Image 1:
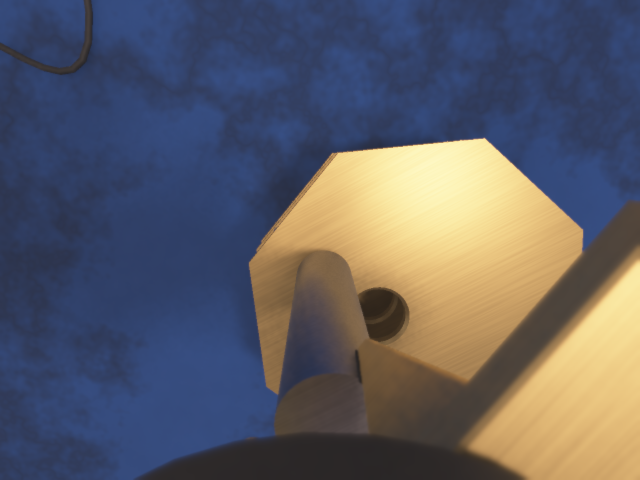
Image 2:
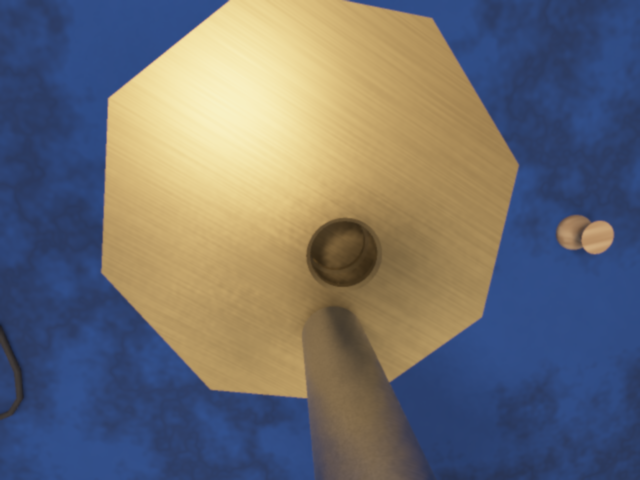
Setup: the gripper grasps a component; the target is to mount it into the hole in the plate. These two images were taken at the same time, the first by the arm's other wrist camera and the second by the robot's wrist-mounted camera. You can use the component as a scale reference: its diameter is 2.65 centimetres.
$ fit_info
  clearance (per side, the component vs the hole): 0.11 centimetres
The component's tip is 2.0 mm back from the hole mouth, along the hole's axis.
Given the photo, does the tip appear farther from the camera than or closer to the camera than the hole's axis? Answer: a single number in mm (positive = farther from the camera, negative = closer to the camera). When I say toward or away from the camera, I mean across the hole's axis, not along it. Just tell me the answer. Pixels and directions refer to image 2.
31.1
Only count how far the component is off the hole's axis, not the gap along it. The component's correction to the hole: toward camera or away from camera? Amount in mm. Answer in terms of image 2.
Toward camera, 31.1 mm.
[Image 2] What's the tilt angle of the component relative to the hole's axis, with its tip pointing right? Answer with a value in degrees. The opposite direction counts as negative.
-1.0
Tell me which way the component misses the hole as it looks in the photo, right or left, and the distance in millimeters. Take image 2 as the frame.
Left, 16.1 millimeters
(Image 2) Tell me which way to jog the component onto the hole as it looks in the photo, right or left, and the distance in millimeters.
Right, 16.1 millimeters
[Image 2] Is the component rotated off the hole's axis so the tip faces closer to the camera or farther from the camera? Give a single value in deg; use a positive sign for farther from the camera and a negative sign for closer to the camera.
-0.4
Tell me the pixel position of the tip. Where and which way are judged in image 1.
[324, 276]
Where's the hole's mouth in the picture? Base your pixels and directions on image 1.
[377, 317]
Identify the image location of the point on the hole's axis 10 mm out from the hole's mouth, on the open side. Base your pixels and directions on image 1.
[381, 326]
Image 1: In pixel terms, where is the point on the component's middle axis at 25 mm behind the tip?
[325, 296]
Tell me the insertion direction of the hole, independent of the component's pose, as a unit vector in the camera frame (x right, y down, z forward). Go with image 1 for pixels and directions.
[-0.02, -0.22, 0.98]
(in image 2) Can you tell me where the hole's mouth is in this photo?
[344, 255]
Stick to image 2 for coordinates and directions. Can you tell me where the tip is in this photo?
[332, 335]
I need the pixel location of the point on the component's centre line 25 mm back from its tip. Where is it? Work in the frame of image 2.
[341, 366]
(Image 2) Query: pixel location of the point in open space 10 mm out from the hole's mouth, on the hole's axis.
[348, 261]
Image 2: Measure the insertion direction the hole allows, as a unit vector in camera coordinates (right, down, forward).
[-0.07, -0.19, 0.98]
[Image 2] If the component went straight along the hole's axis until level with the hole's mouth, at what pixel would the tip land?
[332, 333]
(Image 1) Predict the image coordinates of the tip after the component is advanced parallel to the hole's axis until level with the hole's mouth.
[323, 275]
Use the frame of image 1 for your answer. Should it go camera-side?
No.
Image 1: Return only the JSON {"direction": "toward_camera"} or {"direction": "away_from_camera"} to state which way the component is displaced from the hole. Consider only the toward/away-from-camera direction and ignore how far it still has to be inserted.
{"direction": "toward_camera"}
